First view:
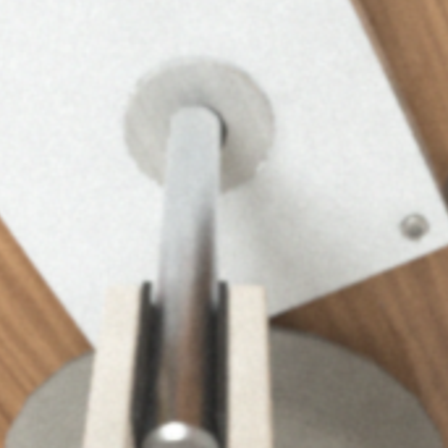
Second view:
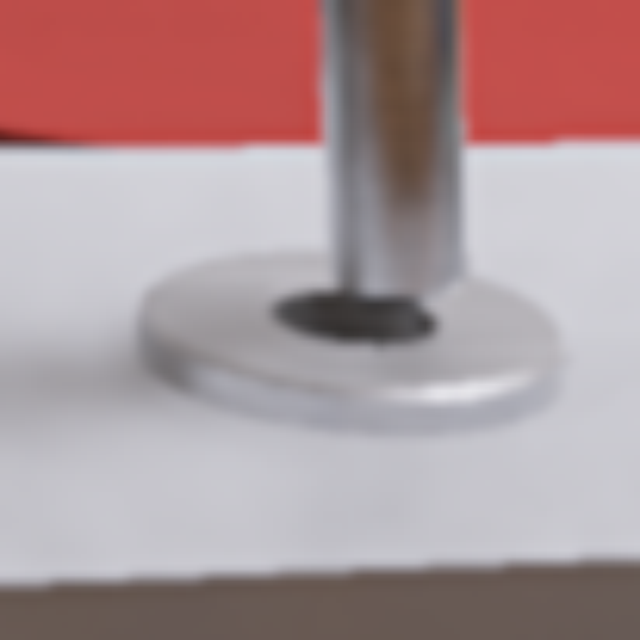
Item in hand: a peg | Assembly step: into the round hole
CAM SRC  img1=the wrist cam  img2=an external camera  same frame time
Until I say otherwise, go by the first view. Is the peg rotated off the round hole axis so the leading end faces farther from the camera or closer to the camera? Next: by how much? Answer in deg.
Closer, 6°
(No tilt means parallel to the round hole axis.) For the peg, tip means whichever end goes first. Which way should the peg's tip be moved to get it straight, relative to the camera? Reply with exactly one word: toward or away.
away
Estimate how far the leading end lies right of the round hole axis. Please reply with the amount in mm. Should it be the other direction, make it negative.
-1
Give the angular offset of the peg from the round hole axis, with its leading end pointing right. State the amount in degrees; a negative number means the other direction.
-2
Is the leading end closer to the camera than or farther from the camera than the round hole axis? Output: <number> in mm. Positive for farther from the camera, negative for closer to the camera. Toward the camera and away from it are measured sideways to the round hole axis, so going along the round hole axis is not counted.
-2
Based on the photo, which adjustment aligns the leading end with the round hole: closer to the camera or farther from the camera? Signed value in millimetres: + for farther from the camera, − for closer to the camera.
2
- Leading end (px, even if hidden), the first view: [194, 124]
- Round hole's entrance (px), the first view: [197, 131]
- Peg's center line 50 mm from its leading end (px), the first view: [182, 388]
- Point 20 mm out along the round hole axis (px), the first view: [190, 201]
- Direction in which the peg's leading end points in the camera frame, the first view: [0.00, -0.58, 0.81]
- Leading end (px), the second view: [398, 288]
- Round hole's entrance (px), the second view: [355, 317]
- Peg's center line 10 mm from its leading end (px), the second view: [392, 95]
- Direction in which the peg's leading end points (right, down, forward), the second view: [0.02, 0.85, 0.53]
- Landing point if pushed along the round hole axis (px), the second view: [395, 320]
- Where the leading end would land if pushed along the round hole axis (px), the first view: [195, 118]
